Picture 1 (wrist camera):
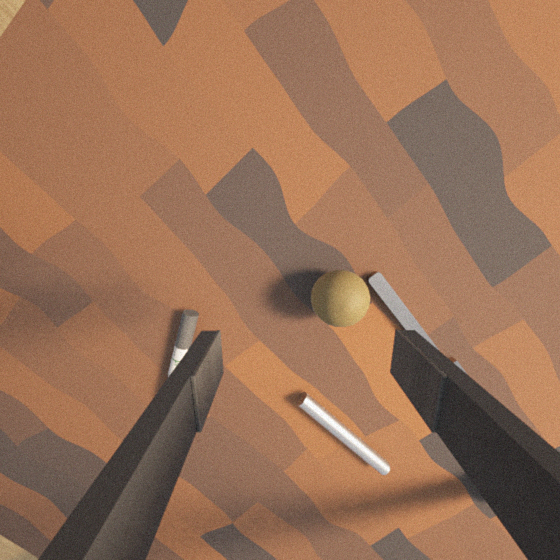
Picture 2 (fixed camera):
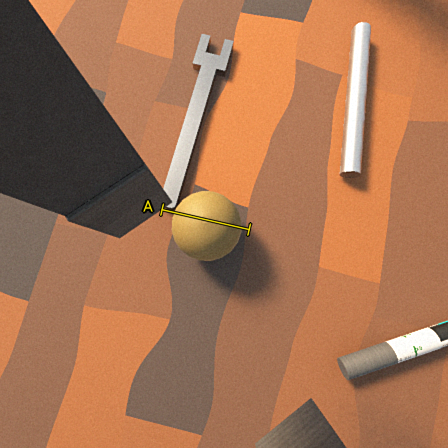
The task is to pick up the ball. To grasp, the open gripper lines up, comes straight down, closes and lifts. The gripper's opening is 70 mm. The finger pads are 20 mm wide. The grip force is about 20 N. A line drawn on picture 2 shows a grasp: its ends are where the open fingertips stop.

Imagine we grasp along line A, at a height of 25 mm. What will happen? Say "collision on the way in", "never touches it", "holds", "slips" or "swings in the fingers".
holds
